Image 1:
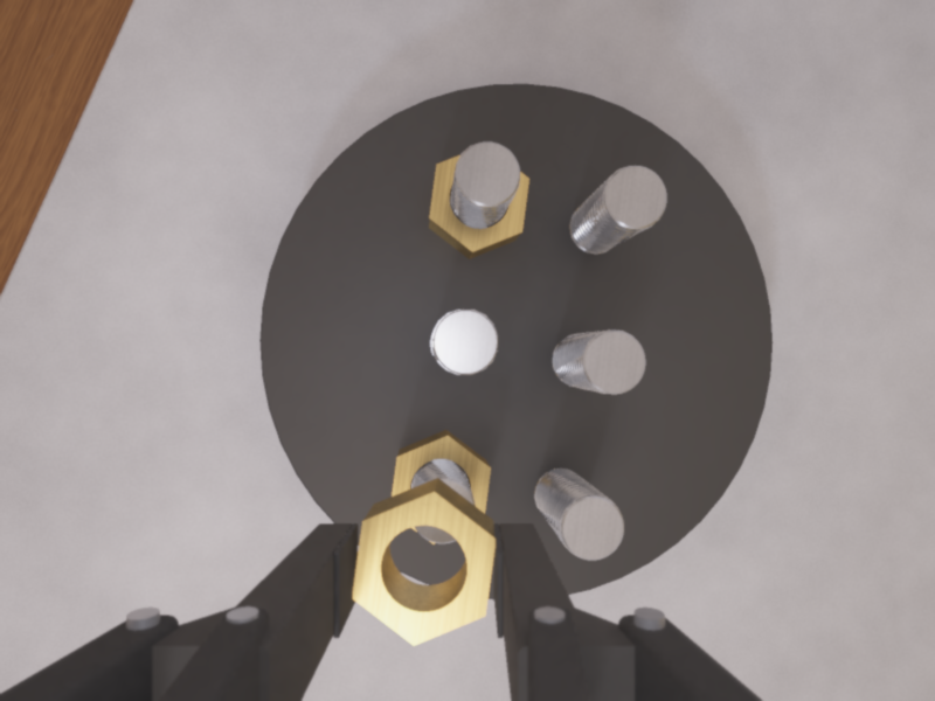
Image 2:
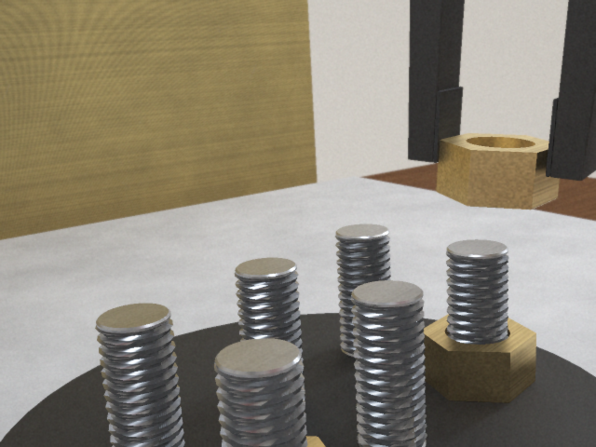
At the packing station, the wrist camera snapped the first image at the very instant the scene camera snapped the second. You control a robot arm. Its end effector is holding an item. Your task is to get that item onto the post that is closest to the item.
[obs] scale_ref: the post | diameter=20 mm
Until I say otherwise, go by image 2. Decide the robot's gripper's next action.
Swing the item's tail end 4.2° left, pivoting on its leading end. Shift the item 6 mm left and 3 mm toward the camera. Then push it straight on.
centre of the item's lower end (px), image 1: (429, 546)
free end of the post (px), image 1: (443, 511)
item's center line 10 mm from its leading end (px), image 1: (426, 558)
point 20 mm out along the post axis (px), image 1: (445, 531)
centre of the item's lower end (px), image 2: (495, 195)
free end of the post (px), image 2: (477, 247)
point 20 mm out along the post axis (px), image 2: (477, 185)
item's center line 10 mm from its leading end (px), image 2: (498, 164)
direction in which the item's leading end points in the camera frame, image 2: [-0.01, 0.96, 0.27]
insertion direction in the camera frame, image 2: [0.06, 0.97, 0.24]
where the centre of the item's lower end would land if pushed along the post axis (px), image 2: (495, 244)
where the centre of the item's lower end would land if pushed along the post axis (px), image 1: (428, 529)
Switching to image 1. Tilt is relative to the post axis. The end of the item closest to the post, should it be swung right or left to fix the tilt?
It should be swung left.
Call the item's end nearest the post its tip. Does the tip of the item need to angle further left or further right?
Further left
